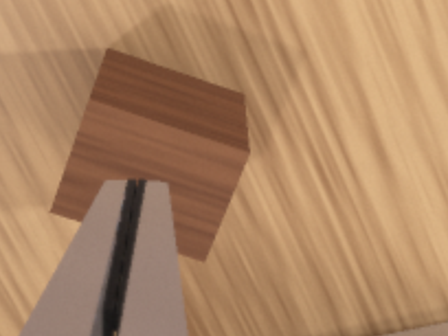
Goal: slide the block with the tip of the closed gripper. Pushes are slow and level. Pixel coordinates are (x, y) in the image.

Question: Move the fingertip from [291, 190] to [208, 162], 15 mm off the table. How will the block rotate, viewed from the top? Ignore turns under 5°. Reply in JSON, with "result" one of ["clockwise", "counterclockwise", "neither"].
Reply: {"result": "neither"}
